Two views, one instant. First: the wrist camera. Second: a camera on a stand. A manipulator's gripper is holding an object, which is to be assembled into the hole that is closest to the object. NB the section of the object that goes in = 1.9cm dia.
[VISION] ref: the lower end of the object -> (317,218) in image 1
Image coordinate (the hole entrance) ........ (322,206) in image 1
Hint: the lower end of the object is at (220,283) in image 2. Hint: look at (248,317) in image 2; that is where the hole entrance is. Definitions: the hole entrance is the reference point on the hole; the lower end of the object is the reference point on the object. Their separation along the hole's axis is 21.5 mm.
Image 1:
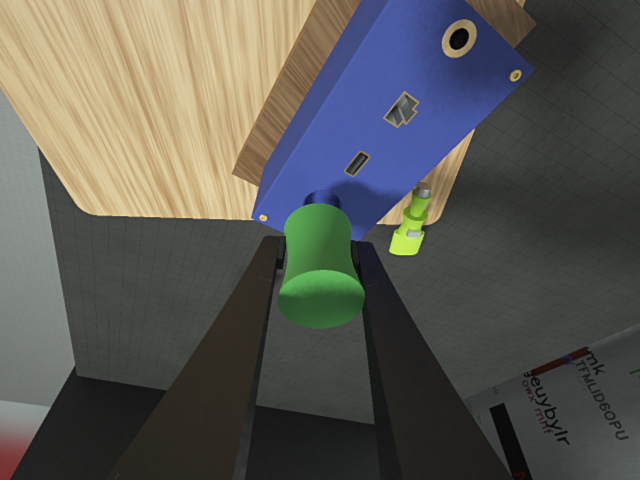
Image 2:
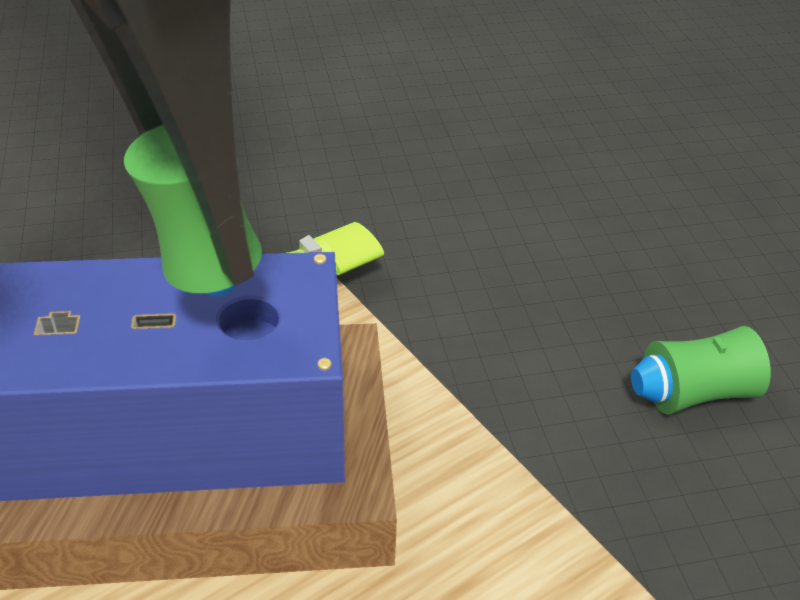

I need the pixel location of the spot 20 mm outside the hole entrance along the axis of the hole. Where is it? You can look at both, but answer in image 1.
(322,231)

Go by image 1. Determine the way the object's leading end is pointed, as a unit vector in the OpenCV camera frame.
[-0.04, -0.62, 0.78]

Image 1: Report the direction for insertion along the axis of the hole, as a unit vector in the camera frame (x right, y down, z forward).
[0.01, -0.71, 0.71]

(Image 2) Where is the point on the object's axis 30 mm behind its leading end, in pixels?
(196,208)

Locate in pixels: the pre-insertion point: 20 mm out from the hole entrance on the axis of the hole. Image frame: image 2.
(243,271)

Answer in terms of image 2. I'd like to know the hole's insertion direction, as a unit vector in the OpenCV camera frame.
[-0.03, 0.74, 0.68]

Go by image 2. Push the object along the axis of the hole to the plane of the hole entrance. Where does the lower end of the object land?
(226,333)

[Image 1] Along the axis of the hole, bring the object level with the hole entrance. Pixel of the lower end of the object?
(317,191)

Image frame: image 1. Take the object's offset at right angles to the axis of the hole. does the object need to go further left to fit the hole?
no

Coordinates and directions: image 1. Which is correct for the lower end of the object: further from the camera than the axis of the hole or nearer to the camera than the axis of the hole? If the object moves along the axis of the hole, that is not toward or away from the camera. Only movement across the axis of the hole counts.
nearer

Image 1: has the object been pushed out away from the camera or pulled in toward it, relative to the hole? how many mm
pulled in toward the camera, 9.6 mm

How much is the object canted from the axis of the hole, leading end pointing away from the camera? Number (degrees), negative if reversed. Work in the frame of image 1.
7

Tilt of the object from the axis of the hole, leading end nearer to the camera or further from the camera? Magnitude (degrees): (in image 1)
further, 7°

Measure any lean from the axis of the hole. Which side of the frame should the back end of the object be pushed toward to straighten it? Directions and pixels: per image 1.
Left

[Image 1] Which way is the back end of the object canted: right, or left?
It's canted right.

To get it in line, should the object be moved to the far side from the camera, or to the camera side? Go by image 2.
To the far side from the camera, 6.3 mm.

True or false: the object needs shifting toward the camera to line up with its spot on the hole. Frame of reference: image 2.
False
